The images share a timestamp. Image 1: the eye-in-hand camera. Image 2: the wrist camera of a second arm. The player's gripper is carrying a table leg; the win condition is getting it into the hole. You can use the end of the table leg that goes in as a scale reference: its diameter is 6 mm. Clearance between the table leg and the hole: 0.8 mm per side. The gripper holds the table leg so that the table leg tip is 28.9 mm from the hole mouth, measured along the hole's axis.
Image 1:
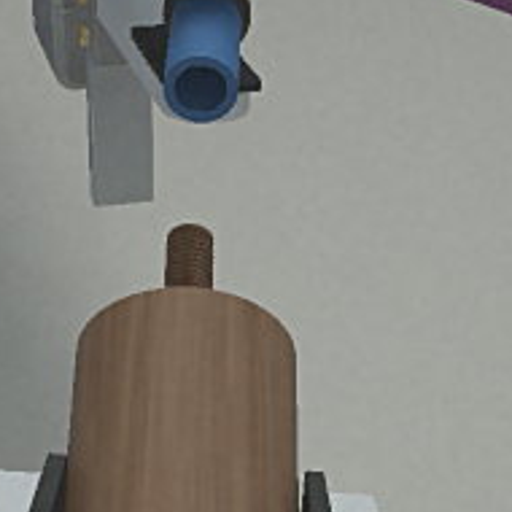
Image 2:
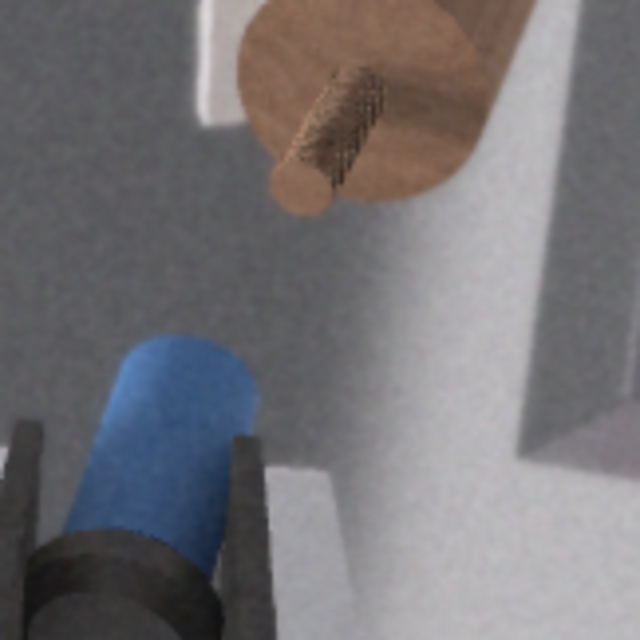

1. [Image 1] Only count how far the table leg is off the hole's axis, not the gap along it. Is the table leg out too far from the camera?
Yes
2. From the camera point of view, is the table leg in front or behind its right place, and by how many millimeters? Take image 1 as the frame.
Behind, 4 mm
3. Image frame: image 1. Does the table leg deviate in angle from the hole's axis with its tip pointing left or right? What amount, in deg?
2 degrees left
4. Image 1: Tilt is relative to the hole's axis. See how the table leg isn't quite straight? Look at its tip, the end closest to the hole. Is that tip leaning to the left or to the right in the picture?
Left
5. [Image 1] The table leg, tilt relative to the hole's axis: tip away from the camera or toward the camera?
Toward
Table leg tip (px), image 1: (190, 238)
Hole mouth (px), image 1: (200, 90)
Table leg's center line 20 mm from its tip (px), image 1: (185, 365)
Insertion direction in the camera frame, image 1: [0.04, -0.64, 0.76]
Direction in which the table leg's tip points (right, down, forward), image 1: [0.01, -0.75, 0.66]
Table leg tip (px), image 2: (300, 189)
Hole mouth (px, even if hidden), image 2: (188, 390)
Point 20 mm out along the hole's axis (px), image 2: (235, 238)
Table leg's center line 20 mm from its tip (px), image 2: (361, 86)
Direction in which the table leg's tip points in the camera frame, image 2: [-0.34, 0.49, -0.80]
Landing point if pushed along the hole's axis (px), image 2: (243, 400)
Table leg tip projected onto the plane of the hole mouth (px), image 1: (200, 115)
